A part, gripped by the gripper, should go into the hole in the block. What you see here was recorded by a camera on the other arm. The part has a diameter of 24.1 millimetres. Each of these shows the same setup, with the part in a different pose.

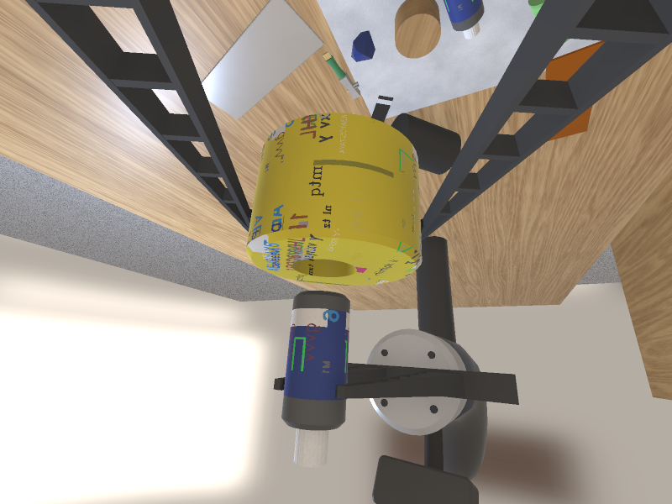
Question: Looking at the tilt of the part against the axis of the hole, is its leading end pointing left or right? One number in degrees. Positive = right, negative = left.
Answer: 0

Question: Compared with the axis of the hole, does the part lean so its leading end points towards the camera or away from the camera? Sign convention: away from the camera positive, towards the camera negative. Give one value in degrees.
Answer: 0

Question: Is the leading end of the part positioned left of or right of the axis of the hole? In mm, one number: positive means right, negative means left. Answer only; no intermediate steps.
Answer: 0.0

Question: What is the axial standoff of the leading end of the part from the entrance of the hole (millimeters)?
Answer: 11.8 mm

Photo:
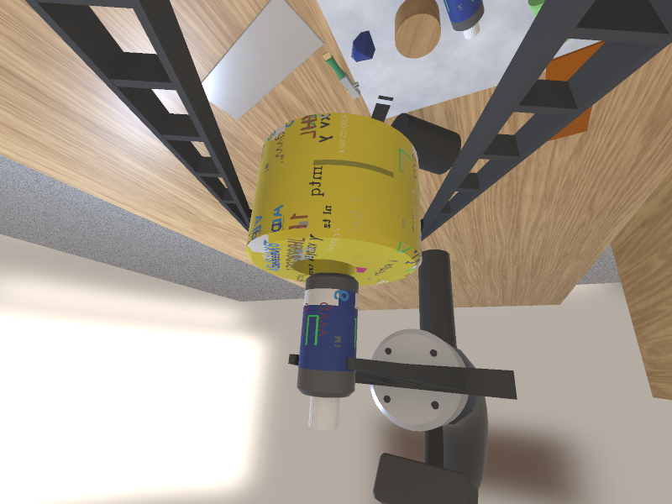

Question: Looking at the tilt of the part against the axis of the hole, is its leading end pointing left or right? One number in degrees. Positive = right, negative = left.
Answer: 0

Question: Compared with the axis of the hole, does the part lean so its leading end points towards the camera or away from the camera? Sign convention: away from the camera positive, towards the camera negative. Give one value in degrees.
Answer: -2

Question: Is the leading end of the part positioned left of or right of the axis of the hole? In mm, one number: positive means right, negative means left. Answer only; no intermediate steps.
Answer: +4.0

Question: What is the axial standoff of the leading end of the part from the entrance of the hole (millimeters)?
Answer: 1.9 mm
